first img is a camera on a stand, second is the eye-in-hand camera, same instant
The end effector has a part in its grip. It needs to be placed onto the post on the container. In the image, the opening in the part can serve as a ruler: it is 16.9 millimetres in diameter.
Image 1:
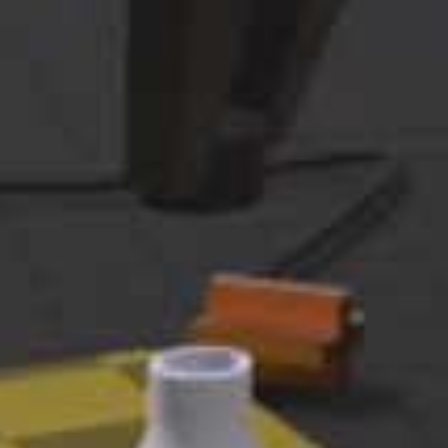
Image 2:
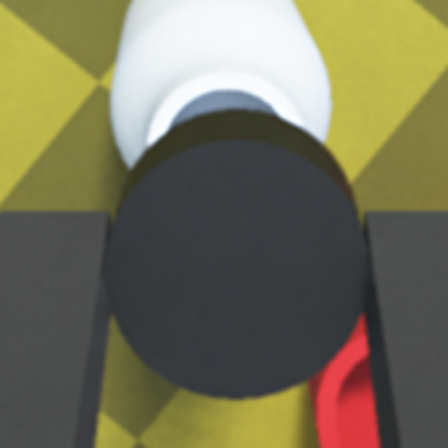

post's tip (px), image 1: (201, 361)
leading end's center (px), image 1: (201, 196)
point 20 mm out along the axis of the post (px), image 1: (202, 244)
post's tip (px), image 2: (227, 152)
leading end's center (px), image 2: (237, 226)
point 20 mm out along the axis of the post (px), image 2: (234, 203)
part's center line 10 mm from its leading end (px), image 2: (237, 262)
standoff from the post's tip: 28.2 mm
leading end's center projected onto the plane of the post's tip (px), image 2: (226, 151)
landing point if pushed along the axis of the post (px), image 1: (200, 361)
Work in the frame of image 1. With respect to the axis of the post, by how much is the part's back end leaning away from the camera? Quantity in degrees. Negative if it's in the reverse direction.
-2
